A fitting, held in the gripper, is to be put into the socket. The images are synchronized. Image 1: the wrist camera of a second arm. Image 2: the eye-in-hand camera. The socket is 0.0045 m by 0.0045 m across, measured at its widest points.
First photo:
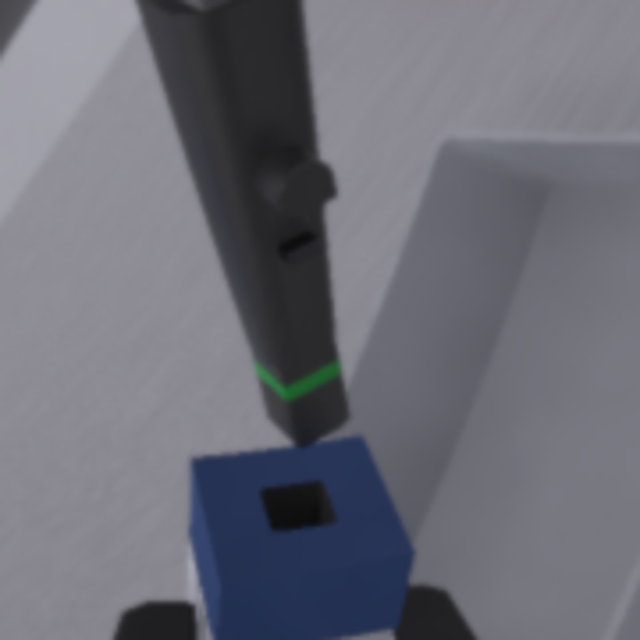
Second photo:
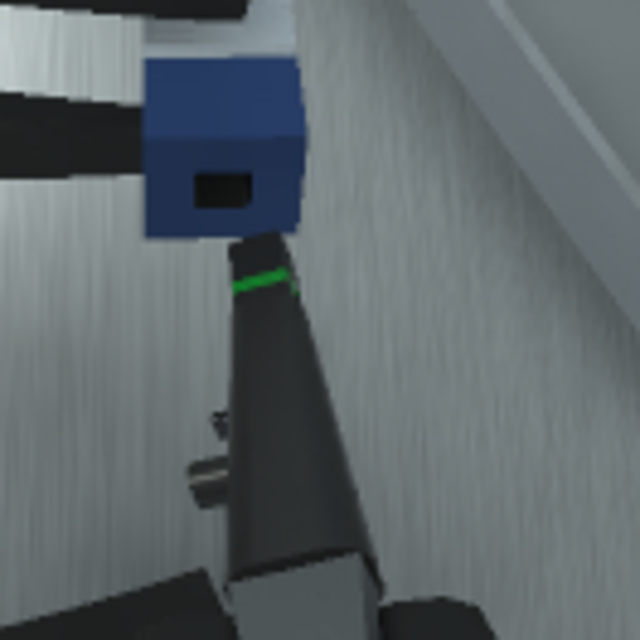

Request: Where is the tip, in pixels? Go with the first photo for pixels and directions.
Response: (310, 425)

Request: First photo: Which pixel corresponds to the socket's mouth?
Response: (298, 505)

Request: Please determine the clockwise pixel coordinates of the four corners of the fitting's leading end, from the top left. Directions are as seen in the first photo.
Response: (276, 423), (318, 401), (345, 426), (302, 449)

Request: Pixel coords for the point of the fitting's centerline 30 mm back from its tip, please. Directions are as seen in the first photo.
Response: (230, 56)

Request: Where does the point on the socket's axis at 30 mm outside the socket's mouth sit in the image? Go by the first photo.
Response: (329, 151)

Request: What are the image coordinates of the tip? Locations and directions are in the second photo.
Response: (260, 250)

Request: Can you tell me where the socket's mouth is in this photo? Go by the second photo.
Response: (222, 190)

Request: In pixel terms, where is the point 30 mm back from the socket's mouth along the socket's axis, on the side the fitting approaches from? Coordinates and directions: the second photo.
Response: (240, 506)

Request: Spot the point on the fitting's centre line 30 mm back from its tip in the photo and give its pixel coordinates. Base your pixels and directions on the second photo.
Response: (298, 534)

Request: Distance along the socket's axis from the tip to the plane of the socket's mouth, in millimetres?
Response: 6 mm

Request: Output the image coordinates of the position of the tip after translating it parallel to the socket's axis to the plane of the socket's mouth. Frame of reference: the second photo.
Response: (256, 197)

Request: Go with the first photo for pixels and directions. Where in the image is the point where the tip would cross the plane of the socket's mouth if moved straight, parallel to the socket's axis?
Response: (304, 478)

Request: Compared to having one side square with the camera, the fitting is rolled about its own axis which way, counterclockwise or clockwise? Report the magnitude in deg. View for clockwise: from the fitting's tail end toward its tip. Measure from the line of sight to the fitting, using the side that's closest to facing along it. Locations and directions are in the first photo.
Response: Counterclockwise, 24 deg

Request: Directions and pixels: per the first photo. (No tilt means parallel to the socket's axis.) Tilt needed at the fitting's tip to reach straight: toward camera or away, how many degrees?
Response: Toward, 3°

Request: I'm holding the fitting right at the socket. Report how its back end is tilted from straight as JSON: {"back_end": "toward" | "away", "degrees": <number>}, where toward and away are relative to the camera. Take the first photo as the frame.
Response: {"back_end": "toward", "degrees": 3}

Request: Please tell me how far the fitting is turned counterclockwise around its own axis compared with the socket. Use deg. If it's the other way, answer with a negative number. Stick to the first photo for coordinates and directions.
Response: +18

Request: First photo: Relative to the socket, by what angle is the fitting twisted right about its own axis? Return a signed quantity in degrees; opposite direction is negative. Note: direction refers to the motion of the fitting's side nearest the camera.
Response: +18

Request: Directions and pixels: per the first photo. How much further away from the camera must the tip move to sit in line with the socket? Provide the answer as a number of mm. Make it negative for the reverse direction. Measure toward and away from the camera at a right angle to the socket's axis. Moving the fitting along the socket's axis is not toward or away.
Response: -3

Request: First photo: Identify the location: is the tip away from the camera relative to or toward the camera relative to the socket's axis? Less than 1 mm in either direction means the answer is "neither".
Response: Away

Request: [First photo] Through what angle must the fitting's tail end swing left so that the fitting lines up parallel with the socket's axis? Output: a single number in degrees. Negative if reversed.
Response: -11

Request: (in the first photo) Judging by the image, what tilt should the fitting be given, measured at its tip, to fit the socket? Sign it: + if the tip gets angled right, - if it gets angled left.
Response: -11°
